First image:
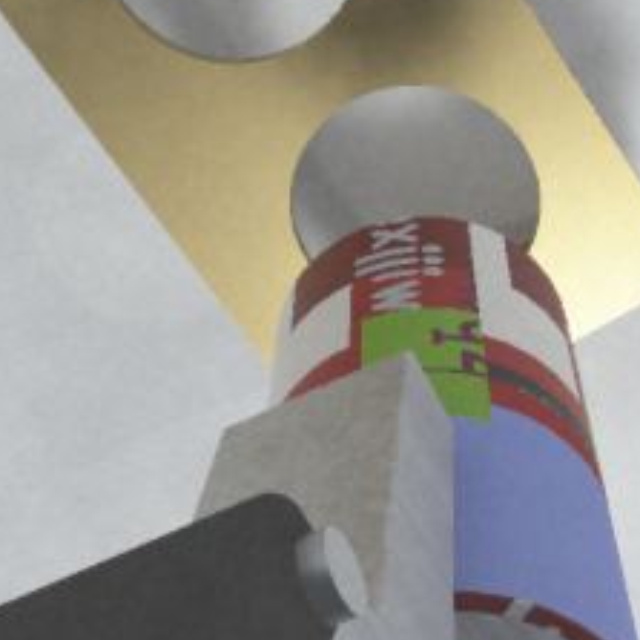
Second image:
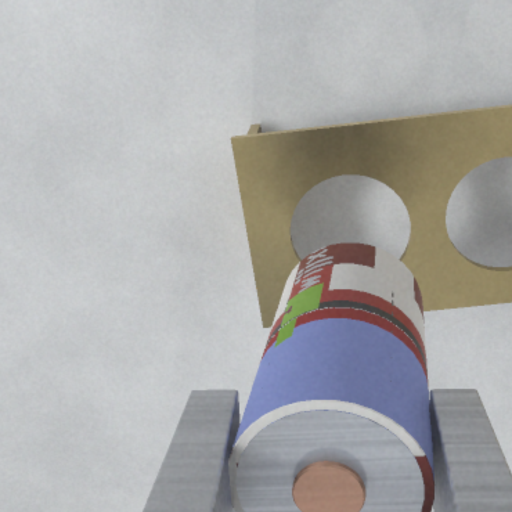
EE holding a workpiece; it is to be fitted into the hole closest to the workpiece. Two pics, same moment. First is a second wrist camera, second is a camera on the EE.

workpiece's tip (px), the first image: (422, 345)
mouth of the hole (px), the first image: (415, 206)
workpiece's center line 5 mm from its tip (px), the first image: (424, 369)
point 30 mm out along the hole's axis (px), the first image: (410, 299)
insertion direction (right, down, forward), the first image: [0.00, -0.36, 0.93]
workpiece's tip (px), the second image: (352, 306)
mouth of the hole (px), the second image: (350, 232)
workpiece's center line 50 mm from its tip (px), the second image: (334, 444)
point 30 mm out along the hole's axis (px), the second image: (353, 277)
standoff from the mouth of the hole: 42.4 mm
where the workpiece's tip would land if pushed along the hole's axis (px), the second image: (348, 237)
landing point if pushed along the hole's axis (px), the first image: (427, 205)
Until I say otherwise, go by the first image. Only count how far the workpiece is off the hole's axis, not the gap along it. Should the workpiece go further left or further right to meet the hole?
left
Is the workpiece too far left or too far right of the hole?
right
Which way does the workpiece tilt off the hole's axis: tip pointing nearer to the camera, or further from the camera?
nearer
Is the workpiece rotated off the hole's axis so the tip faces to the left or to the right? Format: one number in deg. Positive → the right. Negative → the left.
-2.4
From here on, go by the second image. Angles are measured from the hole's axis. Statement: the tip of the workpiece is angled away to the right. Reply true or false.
true
